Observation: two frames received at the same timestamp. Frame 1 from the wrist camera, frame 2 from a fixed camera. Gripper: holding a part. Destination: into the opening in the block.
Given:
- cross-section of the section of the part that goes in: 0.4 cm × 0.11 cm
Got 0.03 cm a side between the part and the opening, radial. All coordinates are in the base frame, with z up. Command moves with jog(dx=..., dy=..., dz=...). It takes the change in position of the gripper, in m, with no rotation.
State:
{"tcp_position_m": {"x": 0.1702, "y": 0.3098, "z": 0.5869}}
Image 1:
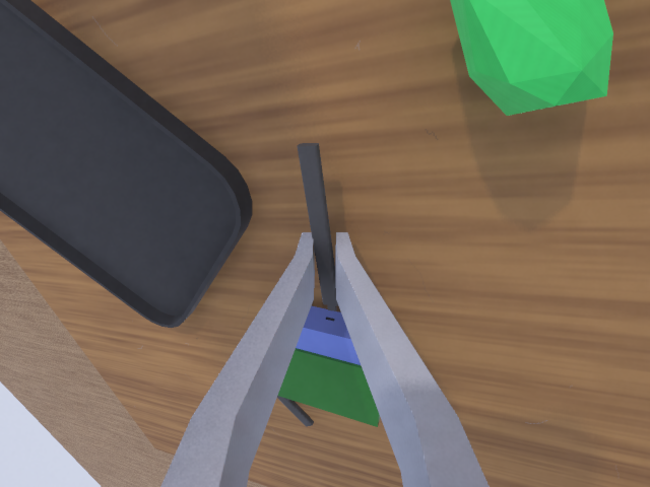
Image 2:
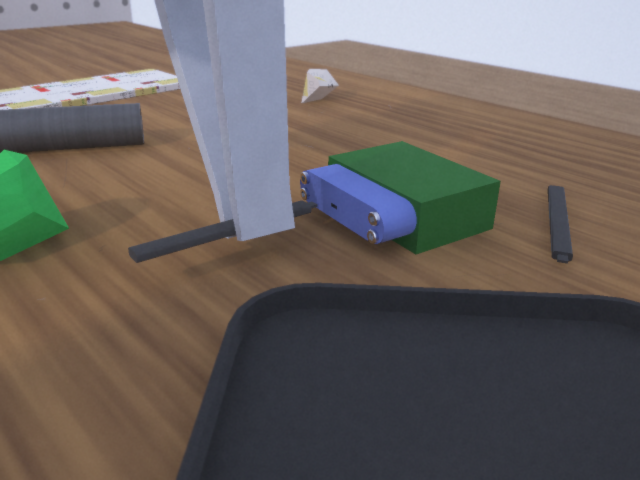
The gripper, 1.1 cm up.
jog(dx=0.0000, dy=0.0000, dz=0.0110)
